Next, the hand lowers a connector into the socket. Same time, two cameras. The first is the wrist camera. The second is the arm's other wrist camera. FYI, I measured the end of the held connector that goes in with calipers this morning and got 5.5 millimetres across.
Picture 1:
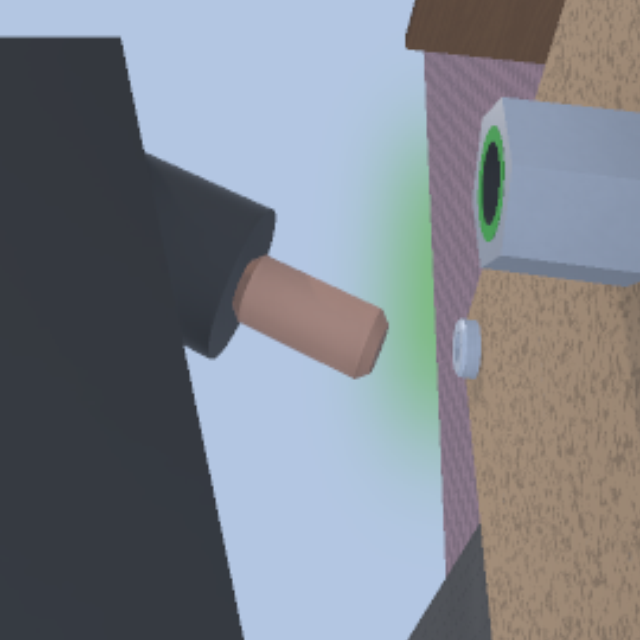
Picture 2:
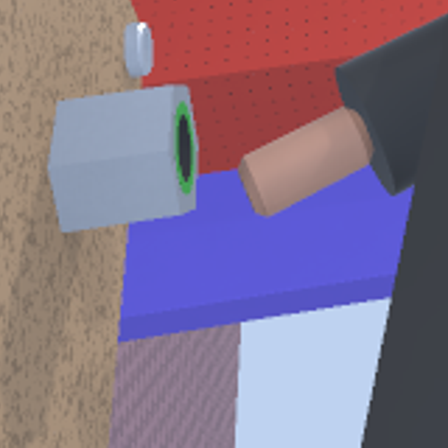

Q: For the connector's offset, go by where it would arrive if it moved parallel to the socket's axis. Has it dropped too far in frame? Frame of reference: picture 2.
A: Yes

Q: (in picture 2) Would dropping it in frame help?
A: No

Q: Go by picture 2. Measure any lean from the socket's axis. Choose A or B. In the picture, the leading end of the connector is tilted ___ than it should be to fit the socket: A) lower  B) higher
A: A

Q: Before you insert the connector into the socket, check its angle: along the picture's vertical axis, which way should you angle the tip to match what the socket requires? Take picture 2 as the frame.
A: Up

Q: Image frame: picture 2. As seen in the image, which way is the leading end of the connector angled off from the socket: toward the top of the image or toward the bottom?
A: bottom

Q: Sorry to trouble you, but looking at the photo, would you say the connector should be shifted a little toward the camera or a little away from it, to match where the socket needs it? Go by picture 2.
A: away

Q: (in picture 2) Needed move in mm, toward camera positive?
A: -12.2 mm

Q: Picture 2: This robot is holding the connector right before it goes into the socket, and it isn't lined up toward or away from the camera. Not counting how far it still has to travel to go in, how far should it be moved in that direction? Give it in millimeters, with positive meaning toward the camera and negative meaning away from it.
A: -12.2 mm

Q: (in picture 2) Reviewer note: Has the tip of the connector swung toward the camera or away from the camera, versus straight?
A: The tip has swung 11.5° toward the camera.

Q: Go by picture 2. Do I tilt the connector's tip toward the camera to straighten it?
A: No.
